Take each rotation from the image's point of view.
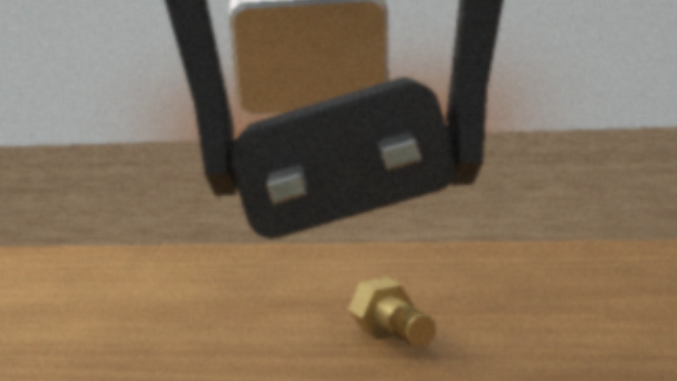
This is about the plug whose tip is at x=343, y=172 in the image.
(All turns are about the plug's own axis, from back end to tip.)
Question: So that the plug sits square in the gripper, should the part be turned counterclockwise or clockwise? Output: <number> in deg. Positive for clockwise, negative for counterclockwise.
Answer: +14
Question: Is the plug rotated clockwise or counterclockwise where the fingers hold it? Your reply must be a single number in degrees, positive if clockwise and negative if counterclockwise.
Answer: -14
